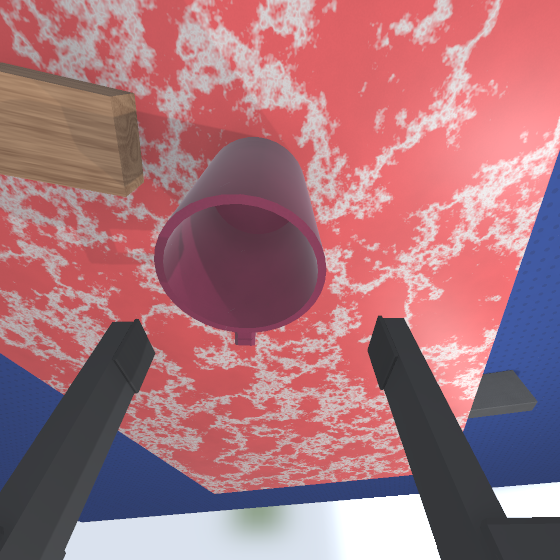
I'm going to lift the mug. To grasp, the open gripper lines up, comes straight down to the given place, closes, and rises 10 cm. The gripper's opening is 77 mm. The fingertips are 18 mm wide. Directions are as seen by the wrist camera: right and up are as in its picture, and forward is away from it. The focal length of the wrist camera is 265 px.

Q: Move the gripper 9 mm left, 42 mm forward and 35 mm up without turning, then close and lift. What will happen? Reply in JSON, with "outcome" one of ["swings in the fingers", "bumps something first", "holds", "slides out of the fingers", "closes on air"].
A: {"outcome": "holds"}
